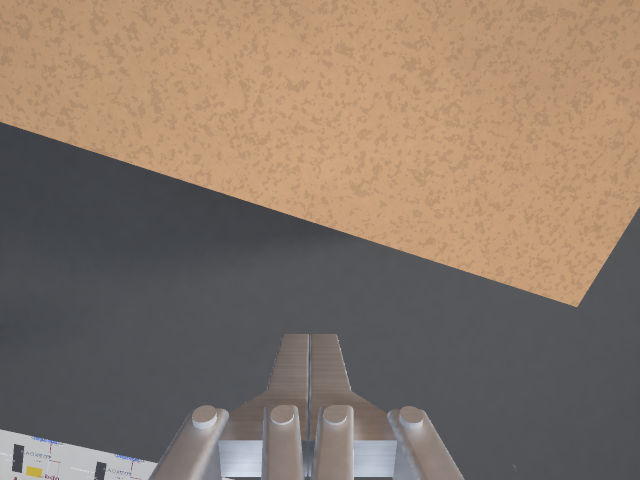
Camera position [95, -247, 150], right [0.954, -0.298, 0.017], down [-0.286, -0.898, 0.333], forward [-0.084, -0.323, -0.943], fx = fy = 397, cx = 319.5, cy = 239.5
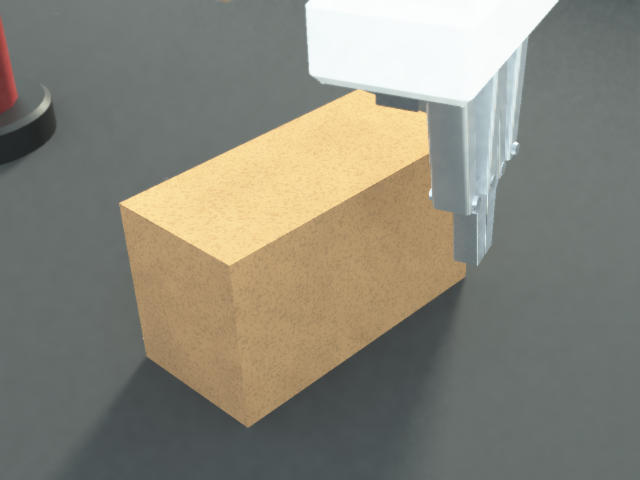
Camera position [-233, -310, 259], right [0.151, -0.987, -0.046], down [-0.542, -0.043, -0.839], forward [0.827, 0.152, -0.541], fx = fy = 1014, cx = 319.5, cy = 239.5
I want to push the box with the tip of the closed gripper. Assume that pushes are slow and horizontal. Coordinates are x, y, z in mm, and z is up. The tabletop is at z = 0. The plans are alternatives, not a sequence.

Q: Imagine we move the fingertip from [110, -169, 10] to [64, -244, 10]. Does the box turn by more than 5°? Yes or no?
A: Yes

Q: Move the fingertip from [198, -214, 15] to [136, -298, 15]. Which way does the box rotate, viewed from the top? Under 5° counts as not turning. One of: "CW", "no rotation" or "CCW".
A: CW

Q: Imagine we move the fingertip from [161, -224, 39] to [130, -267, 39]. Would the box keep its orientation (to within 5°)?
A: No

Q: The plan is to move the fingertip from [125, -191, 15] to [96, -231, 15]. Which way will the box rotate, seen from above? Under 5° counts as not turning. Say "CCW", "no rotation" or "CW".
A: CCW

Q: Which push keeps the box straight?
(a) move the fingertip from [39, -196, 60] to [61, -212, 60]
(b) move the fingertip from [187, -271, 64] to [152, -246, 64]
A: (a)

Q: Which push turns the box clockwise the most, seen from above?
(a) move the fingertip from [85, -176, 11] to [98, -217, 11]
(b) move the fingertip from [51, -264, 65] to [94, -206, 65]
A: (b)
